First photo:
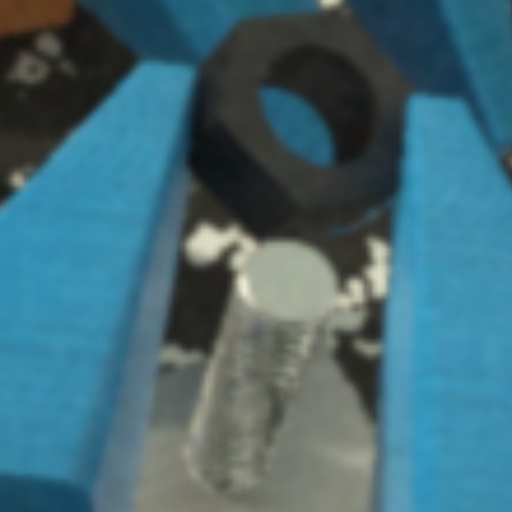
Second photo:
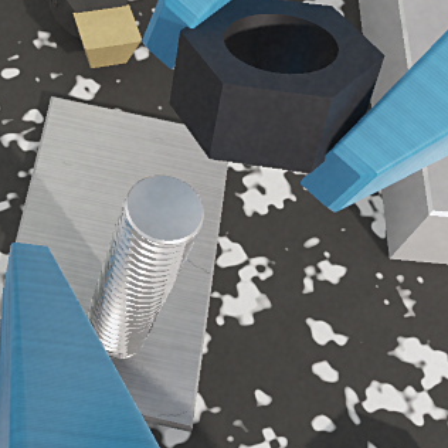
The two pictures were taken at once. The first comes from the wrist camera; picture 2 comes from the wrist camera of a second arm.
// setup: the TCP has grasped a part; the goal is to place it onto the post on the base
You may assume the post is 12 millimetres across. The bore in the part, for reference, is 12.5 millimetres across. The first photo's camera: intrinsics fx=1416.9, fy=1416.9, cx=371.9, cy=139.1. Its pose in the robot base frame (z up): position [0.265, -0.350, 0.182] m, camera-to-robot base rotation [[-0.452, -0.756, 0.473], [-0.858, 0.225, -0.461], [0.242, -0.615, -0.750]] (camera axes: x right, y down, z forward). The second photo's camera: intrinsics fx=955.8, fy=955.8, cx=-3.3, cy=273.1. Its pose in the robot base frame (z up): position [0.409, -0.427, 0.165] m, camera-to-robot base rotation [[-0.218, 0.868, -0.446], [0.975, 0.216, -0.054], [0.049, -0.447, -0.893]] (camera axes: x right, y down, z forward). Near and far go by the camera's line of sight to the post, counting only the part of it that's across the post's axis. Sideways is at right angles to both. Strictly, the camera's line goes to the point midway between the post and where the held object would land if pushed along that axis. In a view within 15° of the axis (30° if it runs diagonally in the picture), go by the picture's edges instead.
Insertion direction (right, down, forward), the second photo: [-0.05, 0.45, 0.89]
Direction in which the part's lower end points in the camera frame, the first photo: [-0.47, 0.38, 0.80]
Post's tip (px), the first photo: (290, 281)
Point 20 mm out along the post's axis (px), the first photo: (328, 177)
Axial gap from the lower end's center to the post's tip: 26.0 mm

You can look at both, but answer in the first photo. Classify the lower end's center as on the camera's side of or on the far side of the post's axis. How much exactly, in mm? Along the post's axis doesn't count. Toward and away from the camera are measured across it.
Camera's side, 3.1 mm
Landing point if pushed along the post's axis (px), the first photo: (233, 285)
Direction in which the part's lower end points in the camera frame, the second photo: [0.00, 0.71, 0.71]
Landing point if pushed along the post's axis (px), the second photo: (208, 226)
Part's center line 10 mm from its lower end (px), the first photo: (321, 105)
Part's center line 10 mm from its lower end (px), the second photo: (280, 44)
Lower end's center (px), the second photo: (263, 118)
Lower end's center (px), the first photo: (277, 145)

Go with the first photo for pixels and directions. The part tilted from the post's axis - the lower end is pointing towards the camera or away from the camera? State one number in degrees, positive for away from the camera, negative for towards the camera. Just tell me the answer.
9

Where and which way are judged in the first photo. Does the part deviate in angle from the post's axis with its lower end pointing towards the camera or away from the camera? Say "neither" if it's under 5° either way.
Away
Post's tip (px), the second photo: (164, 207)
